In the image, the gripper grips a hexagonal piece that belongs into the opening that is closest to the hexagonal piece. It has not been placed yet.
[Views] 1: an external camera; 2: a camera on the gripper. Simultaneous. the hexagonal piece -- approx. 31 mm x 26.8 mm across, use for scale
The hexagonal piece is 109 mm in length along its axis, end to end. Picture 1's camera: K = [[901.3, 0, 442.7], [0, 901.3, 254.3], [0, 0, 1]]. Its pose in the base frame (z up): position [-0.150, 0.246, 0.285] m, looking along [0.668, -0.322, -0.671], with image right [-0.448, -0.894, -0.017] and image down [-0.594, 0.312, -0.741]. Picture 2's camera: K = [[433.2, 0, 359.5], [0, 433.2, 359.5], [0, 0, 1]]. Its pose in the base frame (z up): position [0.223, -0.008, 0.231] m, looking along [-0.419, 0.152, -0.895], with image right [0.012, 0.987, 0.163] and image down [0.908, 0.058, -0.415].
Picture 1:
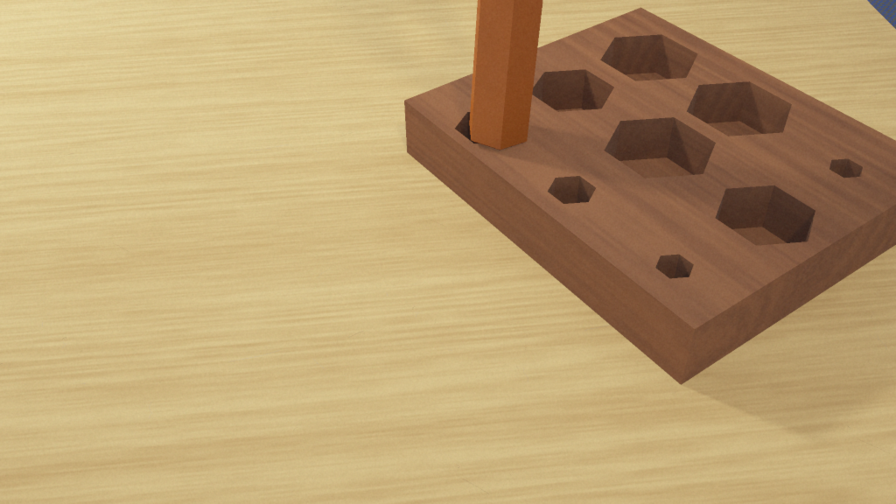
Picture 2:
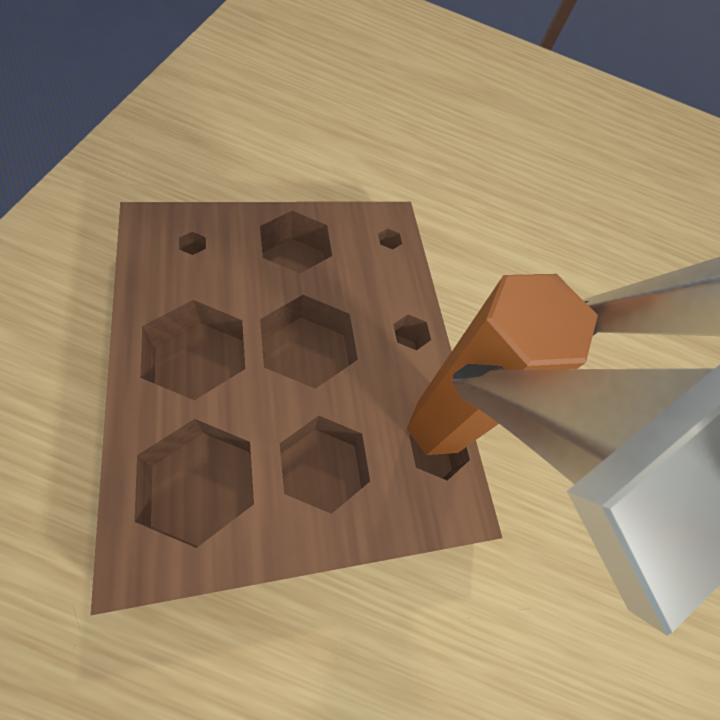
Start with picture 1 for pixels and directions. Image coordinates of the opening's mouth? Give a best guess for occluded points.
(486, 126)
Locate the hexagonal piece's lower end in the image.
(497, 133)
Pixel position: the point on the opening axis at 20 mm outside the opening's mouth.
(487, 91)
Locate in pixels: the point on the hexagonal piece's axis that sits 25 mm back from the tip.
(501, 88)
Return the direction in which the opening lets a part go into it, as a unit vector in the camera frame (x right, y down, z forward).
[0.02, 0.74, 0.67]
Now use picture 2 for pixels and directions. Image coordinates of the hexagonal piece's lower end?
(437, 426)
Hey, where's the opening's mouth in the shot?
(439, 447)
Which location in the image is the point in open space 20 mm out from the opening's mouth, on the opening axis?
(454, 436)
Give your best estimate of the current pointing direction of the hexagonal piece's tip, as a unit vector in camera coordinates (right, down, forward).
[-0.09, 0.40, 0.91]
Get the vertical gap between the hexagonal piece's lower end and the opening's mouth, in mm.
1
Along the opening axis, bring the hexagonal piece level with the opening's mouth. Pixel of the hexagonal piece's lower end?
(436, 427)
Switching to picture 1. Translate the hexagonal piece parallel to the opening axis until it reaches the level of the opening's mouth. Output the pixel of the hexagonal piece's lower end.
(497, 135)
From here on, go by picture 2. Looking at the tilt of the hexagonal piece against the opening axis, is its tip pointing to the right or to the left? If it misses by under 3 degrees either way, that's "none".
Right
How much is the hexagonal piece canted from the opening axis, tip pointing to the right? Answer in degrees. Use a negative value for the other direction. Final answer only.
4
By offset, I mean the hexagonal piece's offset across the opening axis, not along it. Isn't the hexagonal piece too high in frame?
Yes
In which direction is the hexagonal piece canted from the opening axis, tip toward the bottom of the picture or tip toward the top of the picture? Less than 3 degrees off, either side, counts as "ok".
ok
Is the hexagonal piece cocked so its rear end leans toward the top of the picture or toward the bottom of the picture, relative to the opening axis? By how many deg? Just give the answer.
1 degree down
